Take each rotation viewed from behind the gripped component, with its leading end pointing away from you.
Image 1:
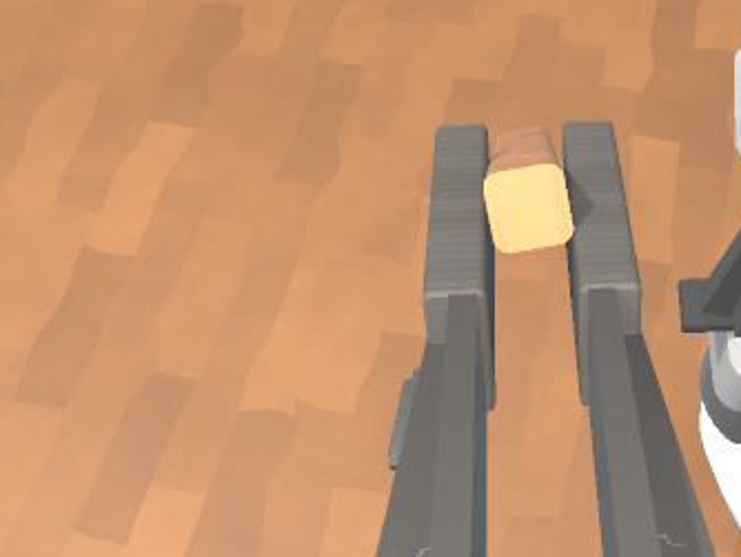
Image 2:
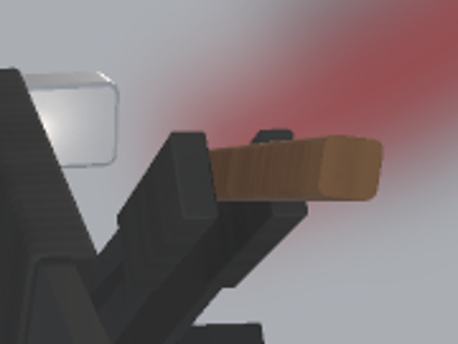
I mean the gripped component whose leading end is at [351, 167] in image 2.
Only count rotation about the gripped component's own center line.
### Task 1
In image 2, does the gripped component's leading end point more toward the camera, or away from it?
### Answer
toward
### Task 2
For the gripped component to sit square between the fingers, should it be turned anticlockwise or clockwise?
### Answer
clockwise
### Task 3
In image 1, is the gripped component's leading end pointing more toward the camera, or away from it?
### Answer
away
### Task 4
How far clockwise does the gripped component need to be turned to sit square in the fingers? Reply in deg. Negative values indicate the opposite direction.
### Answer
+8
